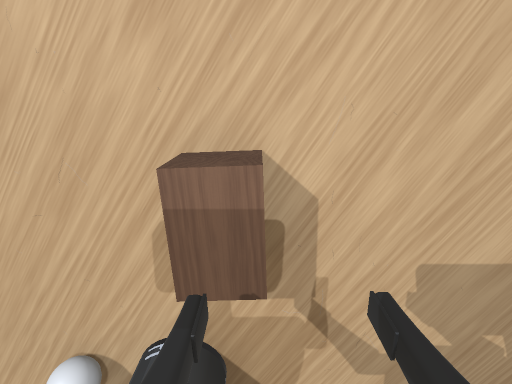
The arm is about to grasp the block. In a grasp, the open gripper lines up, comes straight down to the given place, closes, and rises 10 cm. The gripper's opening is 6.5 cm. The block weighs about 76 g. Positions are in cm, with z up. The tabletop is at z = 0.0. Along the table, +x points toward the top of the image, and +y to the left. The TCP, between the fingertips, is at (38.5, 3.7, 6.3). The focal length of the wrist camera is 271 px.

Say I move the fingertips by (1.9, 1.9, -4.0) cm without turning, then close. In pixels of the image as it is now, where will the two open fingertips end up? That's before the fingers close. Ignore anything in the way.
(183, 221) and (307, 219)

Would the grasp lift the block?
No.

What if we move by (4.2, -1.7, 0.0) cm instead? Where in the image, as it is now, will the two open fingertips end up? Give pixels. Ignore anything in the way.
(249, 210) and (431, 206)

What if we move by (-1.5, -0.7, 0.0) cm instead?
(225, 334) and (379, 332)

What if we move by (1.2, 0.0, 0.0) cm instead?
(206, 280) and (371, 278)
